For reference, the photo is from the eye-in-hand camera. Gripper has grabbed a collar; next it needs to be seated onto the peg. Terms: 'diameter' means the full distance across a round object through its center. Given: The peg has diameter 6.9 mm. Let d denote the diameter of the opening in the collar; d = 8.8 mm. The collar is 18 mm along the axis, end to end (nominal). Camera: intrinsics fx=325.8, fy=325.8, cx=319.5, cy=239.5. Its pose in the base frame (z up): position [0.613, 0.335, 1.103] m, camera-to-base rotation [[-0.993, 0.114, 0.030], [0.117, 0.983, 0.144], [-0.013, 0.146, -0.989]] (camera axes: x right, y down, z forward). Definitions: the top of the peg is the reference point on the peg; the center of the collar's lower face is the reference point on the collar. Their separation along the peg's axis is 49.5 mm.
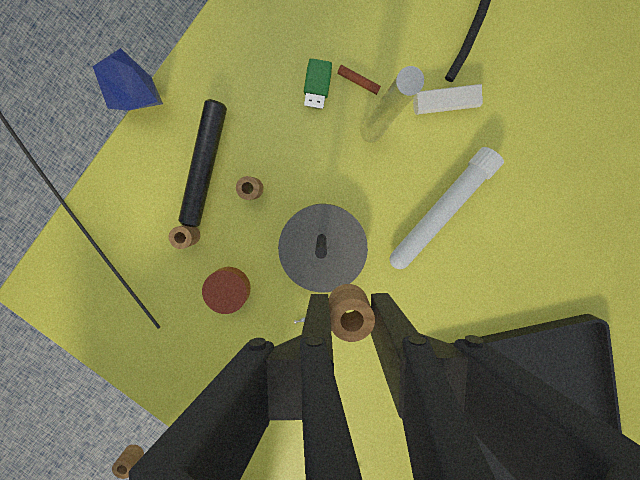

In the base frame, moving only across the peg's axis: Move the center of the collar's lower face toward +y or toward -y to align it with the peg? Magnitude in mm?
13.7 mm -y

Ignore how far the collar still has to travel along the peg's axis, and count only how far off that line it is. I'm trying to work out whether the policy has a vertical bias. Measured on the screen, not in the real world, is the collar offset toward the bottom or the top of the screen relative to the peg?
Bottom

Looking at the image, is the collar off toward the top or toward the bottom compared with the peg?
It's off toward the bottom of the image.

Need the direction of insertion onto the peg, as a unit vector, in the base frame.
[0.00, 0.00, -1.00]

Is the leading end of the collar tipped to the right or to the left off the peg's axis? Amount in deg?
1 degree left

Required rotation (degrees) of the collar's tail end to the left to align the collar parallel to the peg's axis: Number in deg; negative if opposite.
1

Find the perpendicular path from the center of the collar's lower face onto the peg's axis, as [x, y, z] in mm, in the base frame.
[10.5, -13.7, 0.0]
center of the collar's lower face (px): (347, 302)
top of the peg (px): (320, 252)
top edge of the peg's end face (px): (320, 247)
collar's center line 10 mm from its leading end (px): (350, 312)
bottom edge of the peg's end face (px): (320, 258)
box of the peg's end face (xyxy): [315, 247, 326, 258]
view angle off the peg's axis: 11 degrees
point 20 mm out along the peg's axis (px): (320, 260)
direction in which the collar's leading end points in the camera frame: [0.00, -0.18, 0.98]
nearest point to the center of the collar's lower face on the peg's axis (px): (319, 274)
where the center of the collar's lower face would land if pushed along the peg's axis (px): (341, 274)
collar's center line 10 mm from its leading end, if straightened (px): (349, 311)
